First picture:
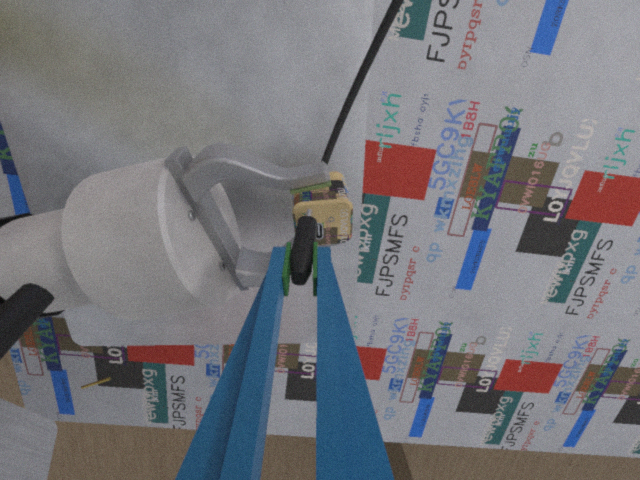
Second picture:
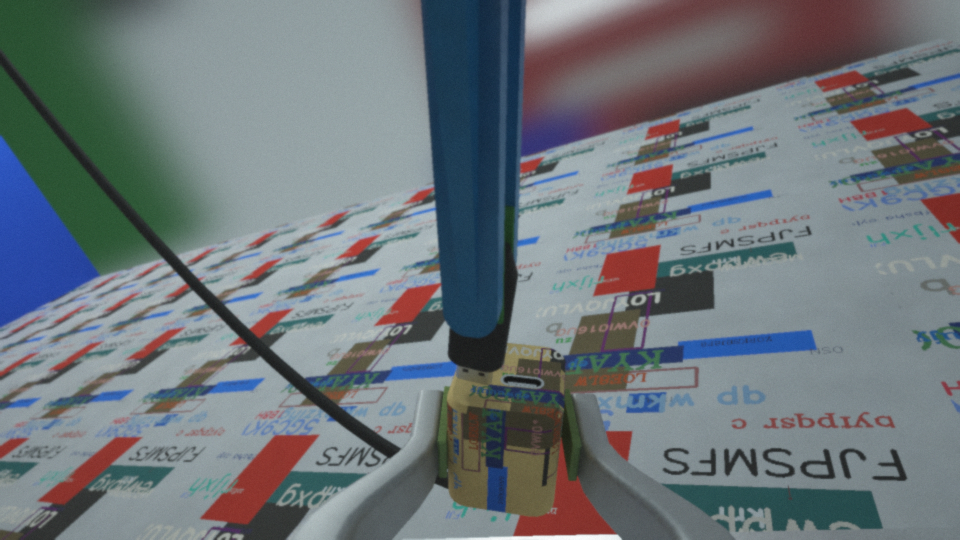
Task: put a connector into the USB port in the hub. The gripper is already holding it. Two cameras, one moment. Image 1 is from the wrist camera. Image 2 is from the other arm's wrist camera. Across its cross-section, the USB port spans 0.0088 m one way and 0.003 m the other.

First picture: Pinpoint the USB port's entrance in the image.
(318, 231)
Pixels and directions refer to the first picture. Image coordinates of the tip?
(309, 215)
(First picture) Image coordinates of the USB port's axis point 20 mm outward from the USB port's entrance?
(322, 259)
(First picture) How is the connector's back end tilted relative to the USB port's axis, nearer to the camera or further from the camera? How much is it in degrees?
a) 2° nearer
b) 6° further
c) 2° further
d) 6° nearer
b
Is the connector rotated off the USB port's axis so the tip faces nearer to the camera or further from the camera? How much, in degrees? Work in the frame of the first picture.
nearer, 6°
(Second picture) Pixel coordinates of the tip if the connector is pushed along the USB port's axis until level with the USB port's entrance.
(473, 386)
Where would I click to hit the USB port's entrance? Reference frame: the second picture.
(522, 381)
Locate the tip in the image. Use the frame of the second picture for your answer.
(473, 378)
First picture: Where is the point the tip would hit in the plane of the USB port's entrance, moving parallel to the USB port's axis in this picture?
(309, 213)
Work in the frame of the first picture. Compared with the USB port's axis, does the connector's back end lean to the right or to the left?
left
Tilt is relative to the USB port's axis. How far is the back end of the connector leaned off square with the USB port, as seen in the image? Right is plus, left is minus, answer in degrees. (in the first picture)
-9°
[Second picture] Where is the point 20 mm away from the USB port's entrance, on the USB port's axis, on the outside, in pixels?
(527, 305)
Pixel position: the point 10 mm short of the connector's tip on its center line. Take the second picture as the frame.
(477, 346)
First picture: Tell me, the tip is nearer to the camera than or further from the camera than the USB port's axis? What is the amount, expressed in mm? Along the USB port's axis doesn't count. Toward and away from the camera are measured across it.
nearer, 10.8 mm
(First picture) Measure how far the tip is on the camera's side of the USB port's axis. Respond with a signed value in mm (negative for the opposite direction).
10.8
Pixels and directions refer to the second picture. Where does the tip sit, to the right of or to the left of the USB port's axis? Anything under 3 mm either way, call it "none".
left
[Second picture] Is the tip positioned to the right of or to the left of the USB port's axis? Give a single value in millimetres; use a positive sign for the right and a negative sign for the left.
-11.1
